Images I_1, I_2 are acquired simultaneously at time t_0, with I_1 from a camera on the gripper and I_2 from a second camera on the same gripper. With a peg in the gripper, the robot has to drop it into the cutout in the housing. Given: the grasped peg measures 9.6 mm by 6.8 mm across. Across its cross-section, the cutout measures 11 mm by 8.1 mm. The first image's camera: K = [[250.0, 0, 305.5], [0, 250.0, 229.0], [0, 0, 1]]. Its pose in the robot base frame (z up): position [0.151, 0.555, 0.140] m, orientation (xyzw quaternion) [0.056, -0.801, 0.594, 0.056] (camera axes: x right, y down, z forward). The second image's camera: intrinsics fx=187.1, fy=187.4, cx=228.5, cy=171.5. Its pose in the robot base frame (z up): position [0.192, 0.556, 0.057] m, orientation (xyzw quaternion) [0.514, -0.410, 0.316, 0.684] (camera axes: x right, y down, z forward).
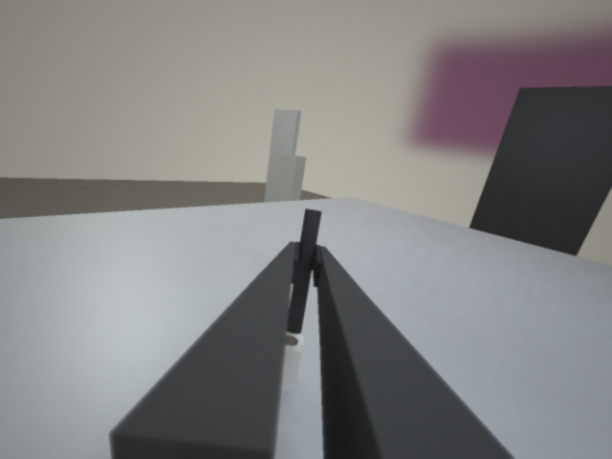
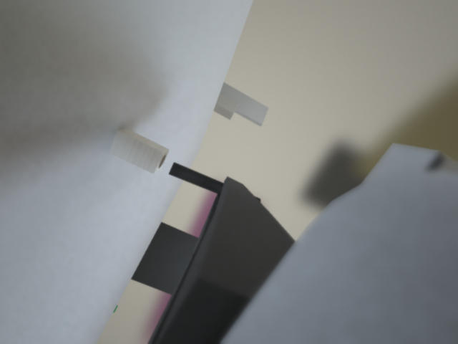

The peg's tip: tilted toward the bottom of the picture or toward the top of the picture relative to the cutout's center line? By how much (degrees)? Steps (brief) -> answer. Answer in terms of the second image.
Tip at (171, 168)
30 mm back along its center line: (209, 184)
If it were straight, that would be at (209, 186)
The difference has a component of 2.5 px toward the top of the picture
At about 1.38 px/mm, that's 2.5 / 1.38 = 1.8 mm
Its tail end leans asin(1.8 / 30) = 3° that way, so its tip points toward the bottom of the picture
Final answer: 3 degrees down
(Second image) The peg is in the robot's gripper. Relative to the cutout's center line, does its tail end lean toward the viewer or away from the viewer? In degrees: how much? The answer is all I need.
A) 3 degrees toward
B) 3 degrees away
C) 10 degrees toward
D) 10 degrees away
D
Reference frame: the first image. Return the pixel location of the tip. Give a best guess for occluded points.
(293, 331)
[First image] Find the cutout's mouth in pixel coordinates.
(289, 340)
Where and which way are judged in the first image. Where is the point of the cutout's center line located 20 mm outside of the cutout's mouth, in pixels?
(294, 312)
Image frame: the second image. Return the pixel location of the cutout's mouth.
(162, 161)
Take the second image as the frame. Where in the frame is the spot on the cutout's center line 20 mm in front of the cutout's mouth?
(188, 174)
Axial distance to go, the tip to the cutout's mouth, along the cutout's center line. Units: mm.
7.2 mm
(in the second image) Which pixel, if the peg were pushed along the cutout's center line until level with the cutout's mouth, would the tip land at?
(161, 163)
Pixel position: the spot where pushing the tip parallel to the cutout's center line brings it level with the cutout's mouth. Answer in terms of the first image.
(291, 340)
